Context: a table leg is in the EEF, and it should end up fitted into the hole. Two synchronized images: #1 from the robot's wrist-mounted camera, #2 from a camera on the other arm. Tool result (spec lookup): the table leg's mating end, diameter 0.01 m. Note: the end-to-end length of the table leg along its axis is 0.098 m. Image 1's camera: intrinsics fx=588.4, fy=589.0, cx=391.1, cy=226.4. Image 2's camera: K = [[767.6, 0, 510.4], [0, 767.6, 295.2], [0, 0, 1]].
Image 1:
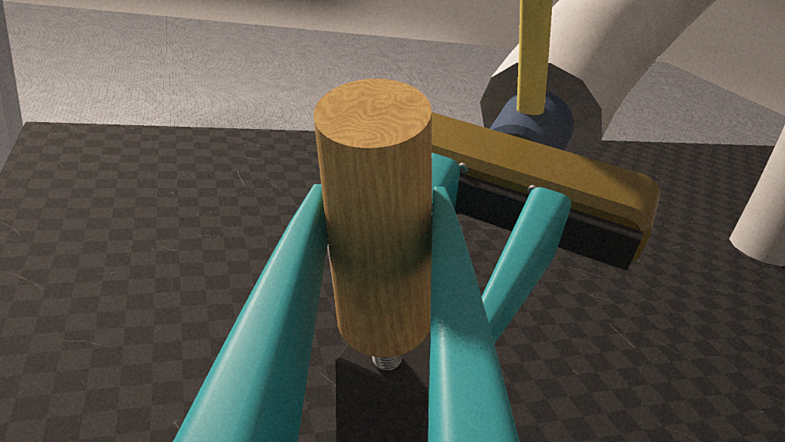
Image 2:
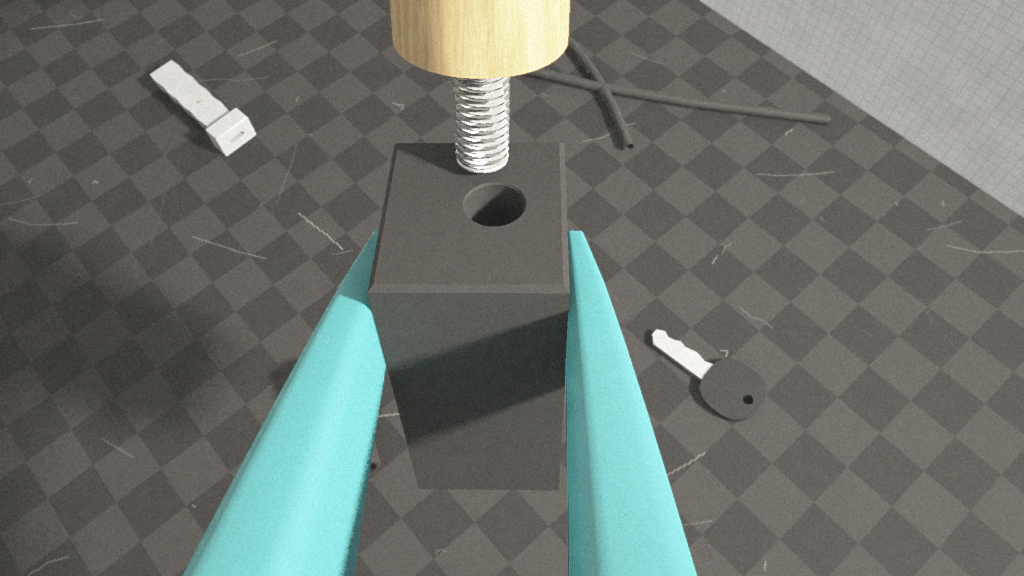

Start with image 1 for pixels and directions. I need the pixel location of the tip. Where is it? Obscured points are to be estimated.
(387, 357)
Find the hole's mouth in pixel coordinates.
(393, 334)
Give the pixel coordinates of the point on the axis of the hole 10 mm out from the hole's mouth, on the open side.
(395, 315)
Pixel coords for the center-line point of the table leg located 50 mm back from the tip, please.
(381, 259)
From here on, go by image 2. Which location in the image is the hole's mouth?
(494, 203)
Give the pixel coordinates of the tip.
(482, 159)
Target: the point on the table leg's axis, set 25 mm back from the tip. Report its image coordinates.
(480, 30)
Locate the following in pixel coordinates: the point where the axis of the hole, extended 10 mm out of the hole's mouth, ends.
(492, 160)
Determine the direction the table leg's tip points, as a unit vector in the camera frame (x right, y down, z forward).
[-0.02, 0.72, 0.69]
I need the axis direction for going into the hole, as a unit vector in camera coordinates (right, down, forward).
[0.02, 0.64, 0.77]
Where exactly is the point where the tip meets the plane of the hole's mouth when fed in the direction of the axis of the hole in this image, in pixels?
(482, 164)
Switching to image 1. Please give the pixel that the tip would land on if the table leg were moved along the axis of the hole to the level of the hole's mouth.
(387, 360)
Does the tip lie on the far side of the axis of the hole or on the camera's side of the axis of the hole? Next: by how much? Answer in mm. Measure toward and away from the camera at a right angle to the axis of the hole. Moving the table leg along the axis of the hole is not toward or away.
camera's side, 11 mm
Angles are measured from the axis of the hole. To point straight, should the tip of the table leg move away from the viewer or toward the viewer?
toward
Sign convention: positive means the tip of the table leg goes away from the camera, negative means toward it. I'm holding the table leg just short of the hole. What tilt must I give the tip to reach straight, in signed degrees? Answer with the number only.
-5.7
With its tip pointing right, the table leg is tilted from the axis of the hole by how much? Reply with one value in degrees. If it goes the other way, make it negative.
4.4
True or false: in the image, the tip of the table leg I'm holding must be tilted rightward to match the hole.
False
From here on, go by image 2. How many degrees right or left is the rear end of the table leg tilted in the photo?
2.6° right.
